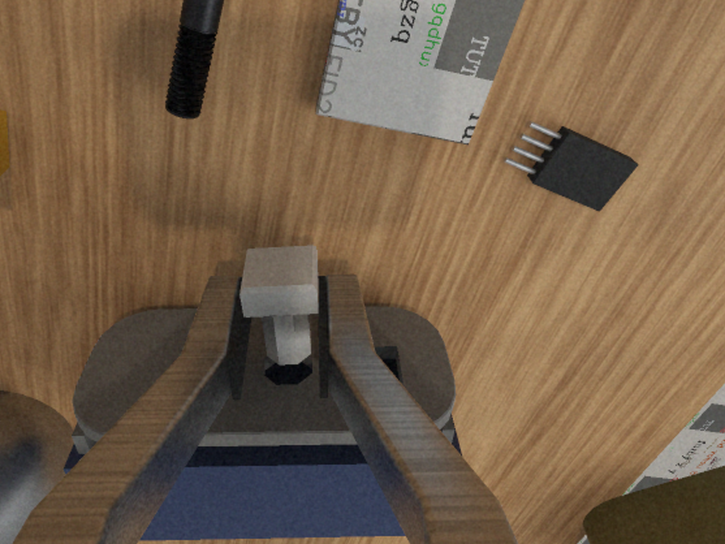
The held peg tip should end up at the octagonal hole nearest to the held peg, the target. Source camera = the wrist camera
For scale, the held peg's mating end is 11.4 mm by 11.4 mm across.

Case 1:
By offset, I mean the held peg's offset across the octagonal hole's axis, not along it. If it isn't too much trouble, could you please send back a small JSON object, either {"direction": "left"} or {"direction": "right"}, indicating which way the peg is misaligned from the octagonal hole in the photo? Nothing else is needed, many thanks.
{"direction": "right"}
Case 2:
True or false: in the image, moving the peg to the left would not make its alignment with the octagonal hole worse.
True
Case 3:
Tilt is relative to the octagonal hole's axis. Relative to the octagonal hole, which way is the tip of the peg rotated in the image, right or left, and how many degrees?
Right, 3 degrees
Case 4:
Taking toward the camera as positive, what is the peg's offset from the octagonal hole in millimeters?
-3 mm
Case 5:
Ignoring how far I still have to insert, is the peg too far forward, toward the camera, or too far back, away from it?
It's too far back.
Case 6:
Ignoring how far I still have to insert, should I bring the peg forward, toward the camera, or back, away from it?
I should bring it forward.
